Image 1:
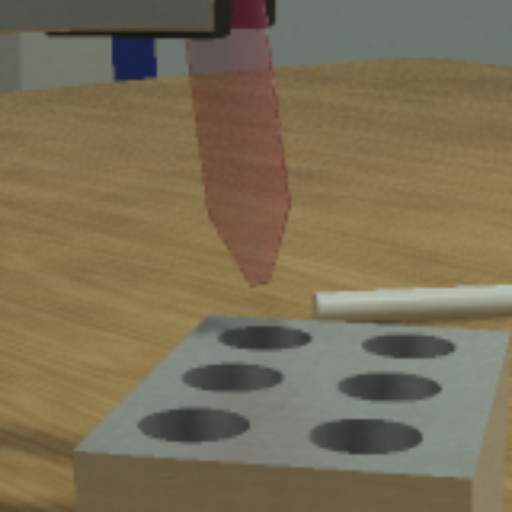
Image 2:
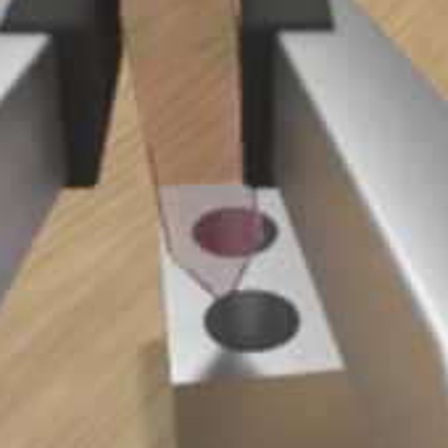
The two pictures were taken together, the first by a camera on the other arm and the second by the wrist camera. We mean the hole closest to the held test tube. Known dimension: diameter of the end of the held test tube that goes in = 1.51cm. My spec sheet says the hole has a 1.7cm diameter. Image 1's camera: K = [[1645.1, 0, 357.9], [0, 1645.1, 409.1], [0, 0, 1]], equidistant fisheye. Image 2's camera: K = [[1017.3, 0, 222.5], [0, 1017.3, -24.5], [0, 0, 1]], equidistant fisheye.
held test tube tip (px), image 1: (259, 284)
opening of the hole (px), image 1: (264, 337)
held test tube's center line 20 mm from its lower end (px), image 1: (244, 175)
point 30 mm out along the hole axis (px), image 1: (265, 172)
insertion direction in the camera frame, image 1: [-0.02, 0.95, 0.30]
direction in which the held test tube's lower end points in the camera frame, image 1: [0.13, 0.98, 0.17]
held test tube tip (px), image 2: (222, 292)
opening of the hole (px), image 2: (251, 320)
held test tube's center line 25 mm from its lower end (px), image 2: (204, 185)
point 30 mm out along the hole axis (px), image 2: (252, 176)
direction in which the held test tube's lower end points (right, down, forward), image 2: [0.10, 0.84, 0.53]
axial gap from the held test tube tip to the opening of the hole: 8.6 mm
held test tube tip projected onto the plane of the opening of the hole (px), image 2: (222, 330)
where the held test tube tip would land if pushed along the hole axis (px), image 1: (259, 330)
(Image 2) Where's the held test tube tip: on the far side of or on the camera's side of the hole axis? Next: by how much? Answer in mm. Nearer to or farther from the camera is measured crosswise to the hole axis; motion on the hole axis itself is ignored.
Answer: 2.7 mm to the camera's side
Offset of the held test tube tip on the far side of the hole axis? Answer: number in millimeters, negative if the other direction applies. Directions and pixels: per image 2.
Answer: -2.7
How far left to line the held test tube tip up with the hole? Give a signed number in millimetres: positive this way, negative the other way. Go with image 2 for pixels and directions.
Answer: -4.9
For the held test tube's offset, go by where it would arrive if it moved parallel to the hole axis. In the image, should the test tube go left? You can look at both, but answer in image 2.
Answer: No
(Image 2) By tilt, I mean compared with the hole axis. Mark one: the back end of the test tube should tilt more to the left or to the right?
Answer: right
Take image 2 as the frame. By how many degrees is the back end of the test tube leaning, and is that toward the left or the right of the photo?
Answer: 5°, toward the left.
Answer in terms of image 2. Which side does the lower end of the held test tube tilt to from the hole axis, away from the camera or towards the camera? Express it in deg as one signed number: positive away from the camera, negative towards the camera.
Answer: 10
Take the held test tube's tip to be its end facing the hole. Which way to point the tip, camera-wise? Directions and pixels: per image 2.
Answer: Toward the camera.
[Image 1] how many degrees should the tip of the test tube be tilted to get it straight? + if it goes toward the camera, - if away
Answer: -8°
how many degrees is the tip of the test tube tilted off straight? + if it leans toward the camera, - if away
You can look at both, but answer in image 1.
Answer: +8°
